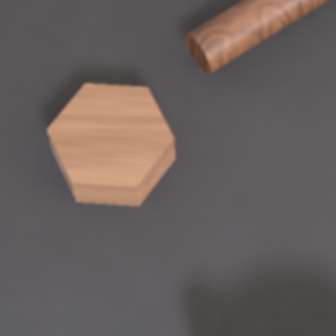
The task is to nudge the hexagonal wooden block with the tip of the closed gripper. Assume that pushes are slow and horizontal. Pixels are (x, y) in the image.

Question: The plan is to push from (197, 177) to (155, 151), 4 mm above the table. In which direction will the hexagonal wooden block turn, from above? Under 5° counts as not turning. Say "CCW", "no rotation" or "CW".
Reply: CCW
